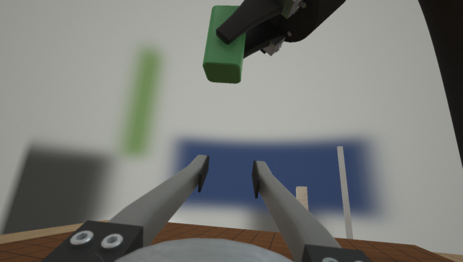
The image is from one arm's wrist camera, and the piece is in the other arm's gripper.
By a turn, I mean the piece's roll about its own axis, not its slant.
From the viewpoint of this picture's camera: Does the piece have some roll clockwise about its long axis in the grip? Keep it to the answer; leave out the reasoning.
No
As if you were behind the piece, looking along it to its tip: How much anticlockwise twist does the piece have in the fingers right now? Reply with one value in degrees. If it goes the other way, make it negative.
-8.6
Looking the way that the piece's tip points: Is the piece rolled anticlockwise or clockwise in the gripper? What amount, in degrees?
Clockwise, 8.6°
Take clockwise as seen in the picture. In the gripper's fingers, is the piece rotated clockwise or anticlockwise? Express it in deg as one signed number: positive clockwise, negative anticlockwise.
-8.6
